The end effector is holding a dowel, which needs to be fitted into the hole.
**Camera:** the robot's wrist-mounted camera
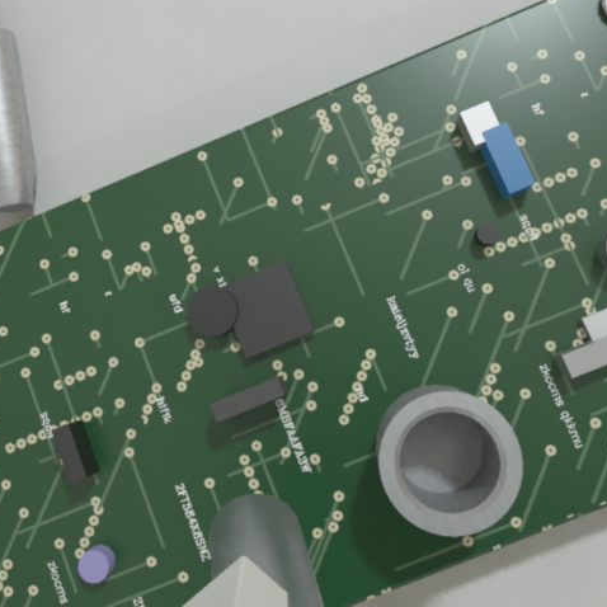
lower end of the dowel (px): (254, 536)
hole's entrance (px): (450, 463)
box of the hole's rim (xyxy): [399, 412, 501, 514]
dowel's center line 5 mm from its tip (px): (259, 561)
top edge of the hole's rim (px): (448, 412)
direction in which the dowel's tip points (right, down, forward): [-0.11, -0.17, 0.98]
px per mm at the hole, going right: 8.3
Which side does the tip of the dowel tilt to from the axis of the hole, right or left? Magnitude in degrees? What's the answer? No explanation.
12° left
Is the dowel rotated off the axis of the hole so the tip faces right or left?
left
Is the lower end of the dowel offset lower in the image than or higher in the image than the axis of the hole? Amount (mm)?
7 mm lower
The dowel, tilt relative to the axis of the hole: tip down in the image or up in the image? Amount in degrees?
17° up
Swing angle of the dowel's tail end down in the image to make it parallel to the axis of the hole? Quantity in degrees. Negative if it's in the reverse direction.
-17
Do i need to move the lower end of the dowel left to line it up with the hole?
no
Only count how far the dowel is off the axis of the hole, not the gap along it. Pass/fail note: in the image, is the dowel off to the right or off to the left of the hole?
Off to the left
